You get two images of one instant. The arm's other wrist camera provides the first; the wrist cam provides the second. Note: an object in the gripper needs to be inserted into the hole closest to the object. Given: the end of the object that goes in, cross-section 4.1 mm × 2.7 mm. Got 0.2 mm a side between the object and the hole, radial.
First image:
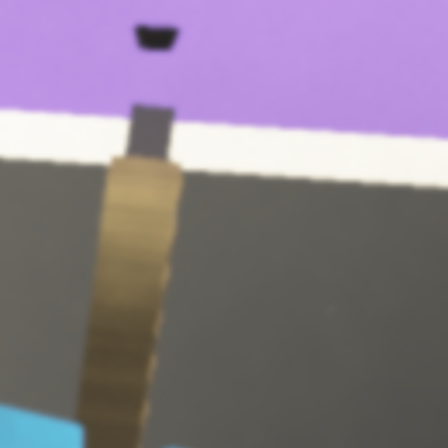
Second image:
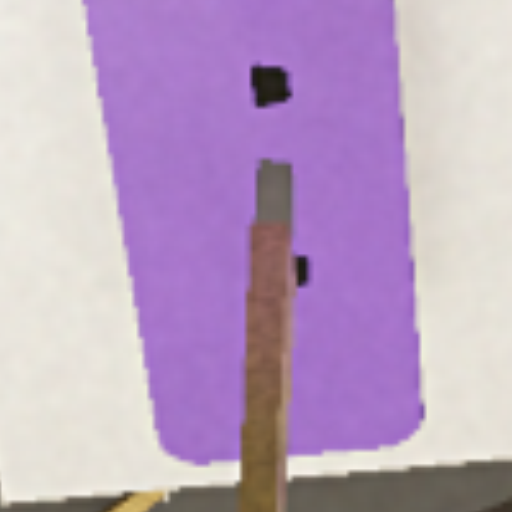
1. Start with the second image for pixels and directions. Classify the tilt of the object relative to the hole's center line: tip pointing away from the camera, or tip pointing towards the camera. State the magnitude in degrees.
Towards, 4 deg

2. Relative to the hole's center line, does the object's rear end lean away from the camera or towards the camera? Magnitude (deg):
Away, 4 deg
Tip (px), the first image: (153, 116)
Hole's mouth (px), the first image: (156, 38)
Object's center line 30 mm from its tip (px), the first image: (120, 346)
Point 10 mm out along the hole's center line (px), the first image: (153, 106)
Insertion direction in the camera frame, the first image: [0.06, -0.49, 0.87]
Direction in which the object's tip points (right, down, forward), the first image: [0.13, -0.41, 0.90]
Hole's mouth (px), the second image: (270, 85)
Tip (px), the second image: (276, 176)
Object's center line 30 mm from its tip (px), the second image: (262, 491)
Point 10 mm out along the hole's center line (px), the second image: (276, 162)
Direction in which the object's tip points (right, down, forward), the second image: [0.06, -0.59, 0.80]
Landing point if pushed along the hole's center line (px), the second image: (269, 85)
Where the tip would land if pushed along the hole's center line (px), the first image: (156, 37)
